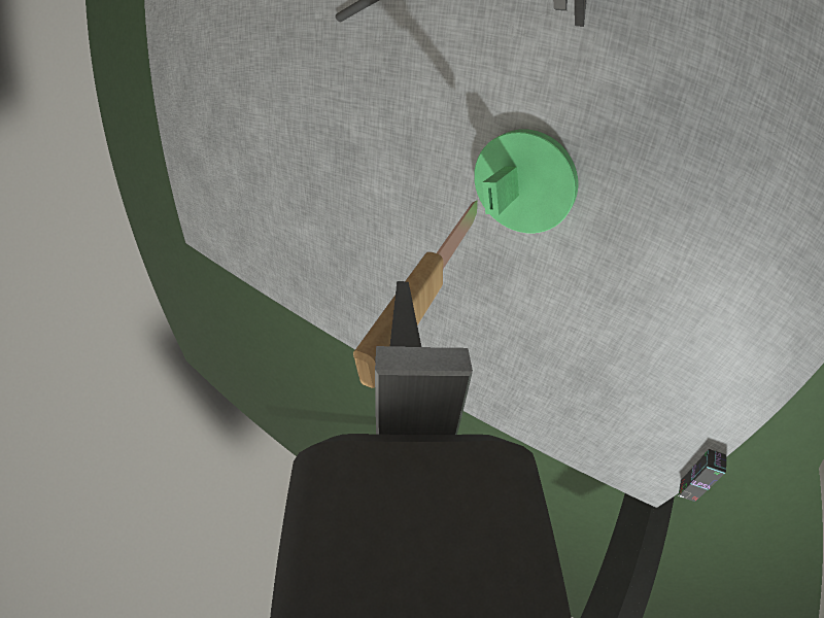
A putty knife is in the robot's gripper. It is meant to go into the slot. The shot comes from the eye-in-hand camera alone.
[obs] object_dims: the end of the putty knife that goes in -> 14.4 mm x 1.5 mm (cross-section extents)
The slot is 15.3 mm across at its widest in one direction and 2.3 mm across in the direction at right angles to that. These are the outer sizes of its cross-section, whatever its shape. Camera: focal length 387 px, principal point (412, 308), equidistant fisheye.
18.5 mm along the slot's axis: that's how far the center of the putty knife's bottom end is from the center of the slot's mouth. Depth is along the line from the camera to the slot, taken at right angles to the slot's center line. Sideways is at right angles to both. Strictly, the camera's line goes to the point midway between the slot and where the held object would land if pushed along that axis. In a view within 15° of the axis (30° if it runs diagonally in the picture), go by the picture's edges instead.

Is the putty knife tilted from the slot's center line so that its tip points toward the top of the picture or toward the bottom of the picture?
up
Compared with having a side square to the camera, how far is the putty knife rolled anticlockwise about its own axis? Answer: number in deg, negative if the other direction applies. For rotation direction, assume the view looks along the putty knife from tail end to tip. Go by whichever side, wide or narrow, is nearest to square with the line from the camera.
+25
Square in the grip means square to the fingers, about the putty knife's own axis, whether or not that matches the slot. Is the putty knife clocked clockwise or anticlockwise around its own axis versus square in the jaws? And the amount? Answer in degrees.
anticlockwise, 1 degree
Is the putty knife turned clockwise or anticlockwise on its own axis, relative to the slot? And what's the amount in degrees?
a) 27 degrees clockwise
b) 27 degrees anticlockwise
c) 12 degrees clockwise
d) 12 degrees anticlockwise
c
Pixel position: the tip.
(476, 206)
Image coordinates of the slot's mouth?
(490, 198)
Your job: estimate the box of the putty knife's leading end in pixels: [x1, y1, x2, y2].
[475, 200, 477, 213]
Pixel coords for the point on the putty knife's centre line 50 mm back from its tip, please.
(447, 250)
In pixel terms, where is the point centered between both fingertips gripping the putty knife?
(401, 312)
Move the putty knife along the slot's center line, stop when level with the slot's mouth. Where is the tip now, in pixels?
(488, 197)
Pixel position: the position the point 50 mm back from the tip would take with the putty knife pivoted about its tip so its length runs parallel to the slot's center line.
(437, 239)
